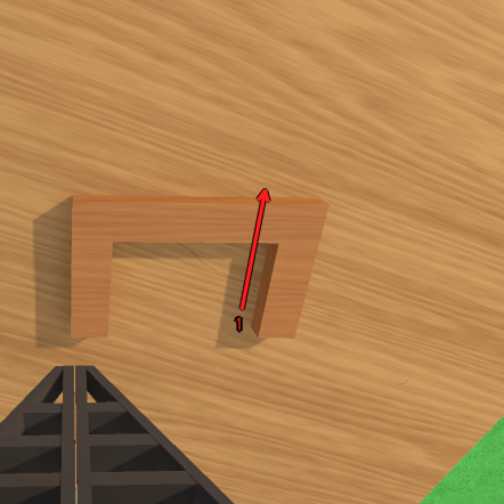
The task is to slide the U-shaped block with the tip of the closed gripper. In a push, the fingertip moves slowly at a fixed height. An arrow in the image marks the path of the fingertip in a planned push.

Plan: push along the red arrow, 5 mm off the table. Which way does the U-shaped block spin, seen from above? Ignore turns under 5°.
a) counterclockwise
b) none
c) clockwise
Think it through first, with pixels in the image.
The push goes from (242, 308) to (265, 190).
In the image, it goes mostly up.
The center of mass is at (191, 253).
The push's line passes right of the center of mass.
Pushing up, right of the center of mass, turns it counterclockwise.
Answer: a
